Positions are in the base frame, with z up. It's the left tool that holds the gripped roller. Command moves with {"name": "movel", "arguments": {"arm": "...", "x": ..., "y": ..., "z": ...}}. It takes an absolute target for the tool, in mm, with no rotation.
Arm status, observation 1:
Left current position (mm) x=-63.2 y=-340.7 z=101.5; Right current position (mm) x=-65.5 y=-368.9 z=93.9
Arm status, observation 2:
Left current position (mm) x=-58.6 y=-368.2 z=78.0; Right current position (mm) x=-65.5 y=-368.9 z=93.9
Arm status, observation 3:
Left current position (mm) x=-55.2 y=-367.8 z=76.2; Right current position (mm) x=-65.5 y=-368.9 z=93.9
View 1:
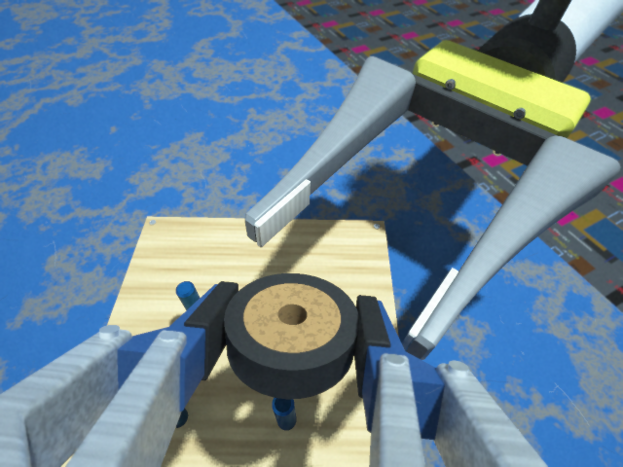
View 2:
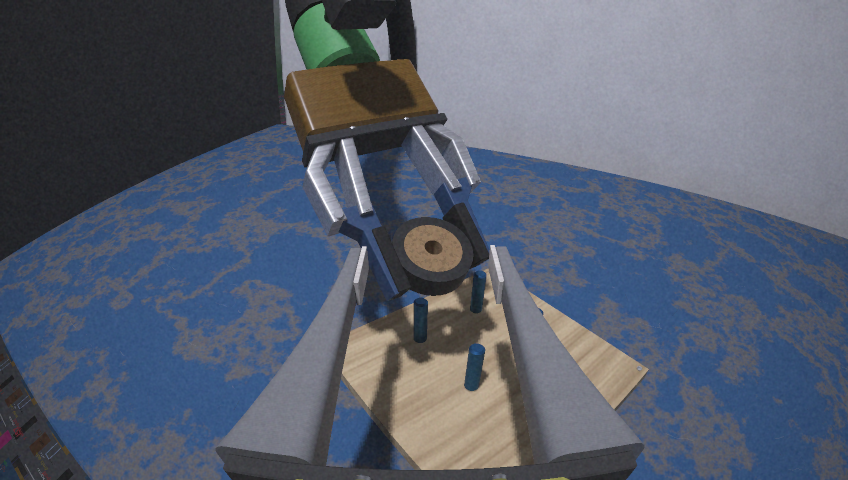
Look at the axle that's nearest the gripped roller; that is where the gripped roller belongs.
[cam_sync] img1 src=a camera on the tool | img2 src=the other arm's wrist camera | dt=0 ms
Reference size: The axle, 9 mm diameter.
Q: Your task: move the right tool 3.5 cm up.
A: {"name": "movel", "arguments": {"arm": "right", "x": -65.5, "y": -368.9, "z": 128.9}}
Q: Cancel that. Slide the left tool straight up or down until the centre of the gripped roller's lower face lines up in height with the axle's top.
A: {"name": "movel", "arguments": {"arm": "left", "x": -55.2, "y": -367.8, "z": 40.7}}
